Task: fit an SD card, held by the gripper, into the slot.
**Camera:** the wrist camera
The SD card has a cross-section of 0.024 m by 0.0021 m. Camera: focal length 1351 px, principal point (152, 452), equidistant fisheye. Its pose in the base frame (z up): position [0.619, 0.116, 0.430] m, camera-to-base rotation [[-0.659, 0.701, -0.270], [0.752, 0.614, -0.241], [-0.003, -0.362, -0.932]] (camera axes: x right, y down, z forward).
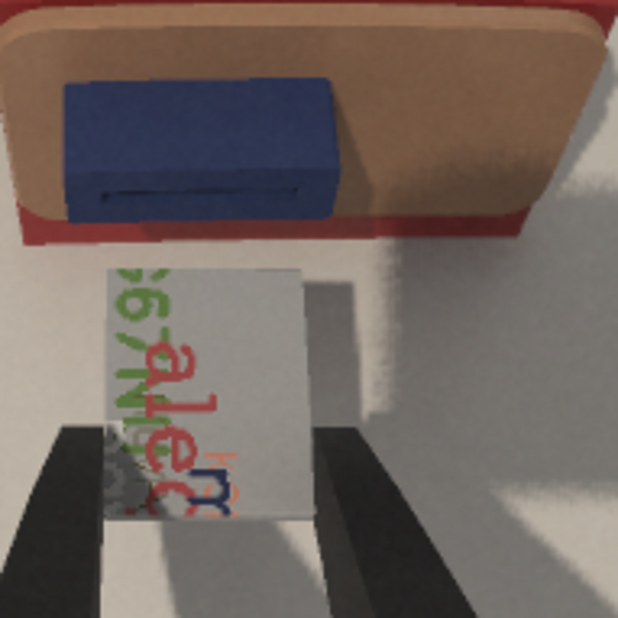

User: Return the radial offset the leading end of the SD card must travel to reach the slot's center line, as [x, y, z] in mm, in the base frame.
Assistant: [0.0, 0.0, 2.4]

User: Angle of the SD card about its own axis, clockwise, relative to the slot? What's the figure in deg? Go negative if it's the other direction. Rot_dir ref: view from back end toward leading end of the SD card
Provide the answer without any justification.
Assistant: +1

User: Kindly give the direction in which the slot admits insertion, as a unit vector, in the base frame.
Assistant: [-0.73, -0.68, 0.00]

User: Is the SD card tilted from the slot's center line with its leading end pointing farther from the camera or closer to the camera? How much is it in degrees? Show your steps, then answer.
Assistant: If it were straight, the SD card would be seen about 61° from end-on
It's seen about 61° from end-on
Its back end leans 61 - 61 = 0°
Final answer: 0 degrees

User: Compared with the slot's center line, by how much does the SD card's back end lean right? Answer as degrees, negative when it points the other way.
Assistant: -1

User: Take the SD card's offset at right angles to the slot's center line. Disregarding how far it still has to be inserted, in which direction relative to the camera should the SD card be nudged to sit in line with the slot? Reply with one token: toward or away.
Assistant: toward

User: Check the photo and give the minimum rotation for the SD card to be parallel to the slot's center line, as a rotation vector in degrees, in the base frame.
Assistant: [0, 0, 1]

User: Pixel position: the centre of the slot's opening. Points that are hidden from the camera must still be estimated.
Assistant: (201, 196)

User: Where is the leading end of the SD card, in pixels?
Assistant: (204, 271)

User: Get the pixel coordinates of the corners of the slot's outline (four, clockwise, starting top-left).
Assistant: (101, 192), (301, 188), (299, 200), (102, 204)

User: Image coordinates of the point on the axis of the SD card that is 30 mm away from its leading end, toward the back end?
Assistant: (208, 501)

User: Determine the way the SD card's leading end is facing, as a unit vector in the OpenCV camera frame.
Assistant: [0.00, -0.93, 0.37]

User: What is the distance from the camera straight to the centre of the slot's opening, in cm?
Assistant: 17.0 cm

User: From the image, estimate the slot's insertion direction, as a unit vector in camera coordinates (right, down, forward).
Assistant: [-0.03, -0.93, 0.36]

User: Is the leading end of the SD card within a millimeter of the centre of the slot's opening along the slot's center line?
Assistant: No

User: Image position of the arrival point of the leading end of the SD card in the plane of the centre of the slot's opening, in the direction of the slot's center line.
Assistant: (201, 206)

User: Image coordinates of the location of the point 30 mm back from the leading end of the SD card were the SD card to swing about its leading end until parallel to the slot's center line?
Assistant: (215, 502)

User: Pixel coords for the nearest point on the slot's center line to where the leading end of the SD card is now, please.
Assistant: (204, 261)
